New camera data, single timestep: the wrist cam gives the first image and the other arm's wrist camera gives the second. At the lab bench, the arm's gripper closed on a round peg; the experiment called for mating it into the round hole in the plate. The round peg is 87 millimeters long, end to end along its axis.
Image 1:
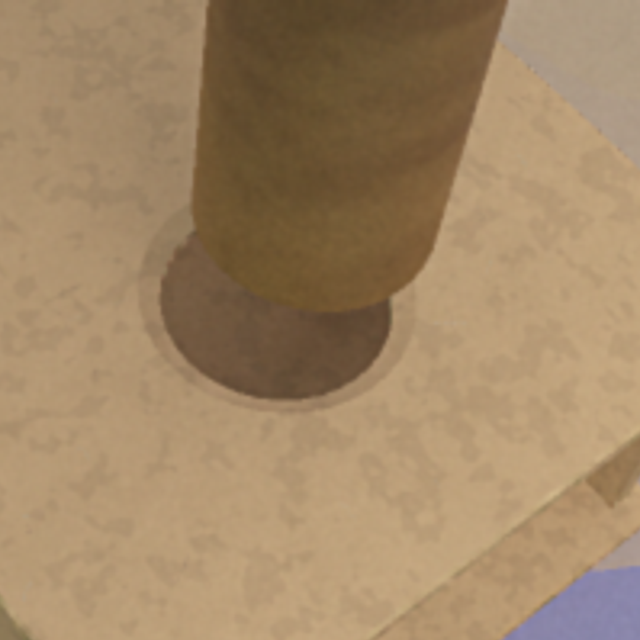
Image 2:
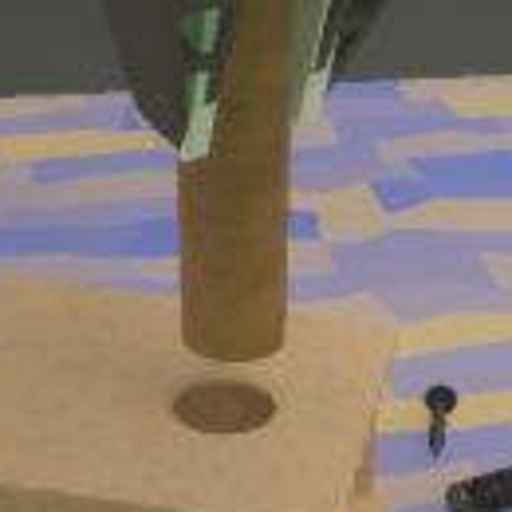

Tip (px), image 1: (315, 208)
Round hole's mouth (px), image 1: (278, 292)
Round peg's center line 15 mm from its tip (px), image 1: (337, 91)
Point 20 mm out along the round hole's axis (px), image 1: (300, 154)
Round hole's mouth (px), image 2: (224, 400)
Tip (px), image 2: (233, 336)
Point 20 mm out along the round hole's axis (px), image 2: (223, 309)
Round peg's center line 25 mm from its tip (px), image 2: (233, 213)
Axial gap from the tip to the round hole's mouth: 14.2 mm
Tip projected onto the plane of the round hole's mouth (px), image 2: (234, 399)
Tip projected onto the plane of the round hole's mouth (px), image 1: (298, 302)

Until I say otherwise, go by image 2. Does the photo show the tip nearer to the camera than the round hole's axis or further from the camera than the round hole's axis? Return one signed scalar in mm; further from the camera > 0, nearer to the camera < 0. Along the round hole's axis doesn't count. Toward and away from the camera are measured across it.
0.2

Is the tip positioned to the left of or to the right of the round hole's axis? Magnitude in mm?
2.0 mm right

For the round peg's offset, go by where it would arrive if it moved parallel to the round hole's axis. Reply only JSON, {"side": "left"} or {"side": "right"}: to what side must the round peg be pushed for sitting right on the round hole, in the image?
{"side": "left"}

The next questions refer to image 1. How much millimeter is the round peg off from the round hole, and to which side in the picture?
1.9 mm to the right
